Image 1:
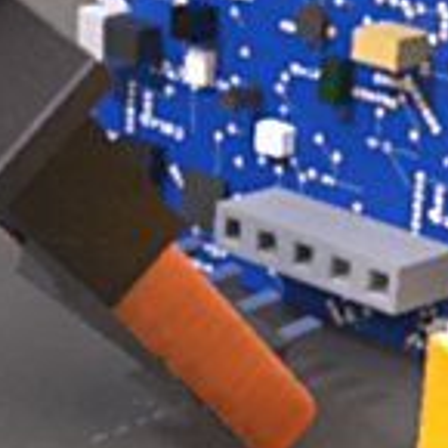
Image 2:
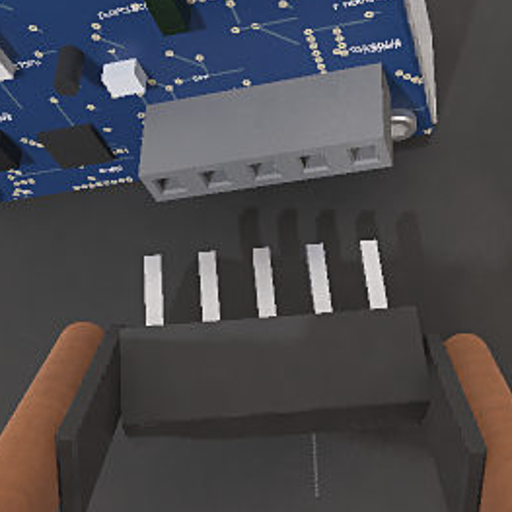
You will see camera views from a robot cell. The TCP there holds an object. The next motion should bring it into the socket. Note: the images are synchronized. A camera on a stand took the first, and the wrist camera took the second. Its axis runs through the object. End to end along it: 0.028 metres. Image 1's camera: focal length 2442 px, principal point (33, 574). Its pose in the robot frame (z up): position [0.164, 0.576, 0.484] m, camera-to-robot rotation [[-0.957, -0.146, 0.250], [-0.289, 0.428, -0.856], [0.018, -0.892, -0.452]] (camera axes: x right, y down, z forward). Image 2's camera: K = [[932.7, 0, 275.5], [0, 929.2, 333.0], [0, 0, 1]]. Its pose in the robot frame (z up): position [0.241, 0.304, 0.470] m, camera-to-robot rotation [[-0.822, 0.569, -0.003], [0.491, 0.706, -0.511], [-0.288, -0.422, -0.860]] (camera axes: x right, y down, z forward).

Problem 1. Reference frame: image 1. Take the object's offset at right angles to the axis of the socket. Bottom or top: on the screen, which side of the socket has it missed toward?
top
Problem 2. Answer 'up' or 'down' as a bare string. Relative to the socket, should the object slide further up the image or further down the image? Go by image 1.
down
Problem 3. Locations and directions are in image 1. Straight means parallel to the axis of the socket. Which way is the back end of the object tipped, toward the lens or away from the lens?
Toward the lens
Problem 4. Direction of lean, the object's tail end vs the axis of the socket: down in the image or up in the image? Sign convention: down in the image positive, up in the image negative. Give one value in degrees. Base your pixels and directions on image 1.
4
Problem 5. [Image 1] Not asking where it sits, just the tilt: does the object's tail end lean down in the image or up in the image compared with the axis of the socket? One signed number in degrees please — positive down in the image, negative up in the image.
4
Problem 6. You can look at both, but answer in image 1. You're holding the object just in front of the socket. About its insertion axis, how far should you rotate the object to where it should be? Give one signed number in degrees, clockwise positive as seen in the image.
-18°
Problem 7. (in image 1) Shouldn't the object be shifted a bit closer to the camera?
No
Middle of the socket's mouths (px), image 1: (302, 257)
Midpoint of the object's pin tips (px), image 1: (235, 272)
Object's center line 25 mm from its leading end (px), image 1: (131, 313)
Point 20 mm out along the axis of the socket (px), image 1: (212, 283)
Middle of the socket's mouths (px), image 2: (263, 171)
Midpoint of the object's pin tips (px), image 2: (260, 252)
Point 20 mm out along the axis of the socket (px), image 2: (259, 282)
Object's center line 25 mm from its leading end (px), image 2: (276, 406)
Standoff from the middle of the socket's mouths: 15 mm
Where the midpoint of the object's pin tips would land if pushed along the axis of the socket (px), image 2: (264, 166)
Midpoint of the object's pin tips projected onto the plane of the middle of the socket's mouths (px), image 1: (304, 251)
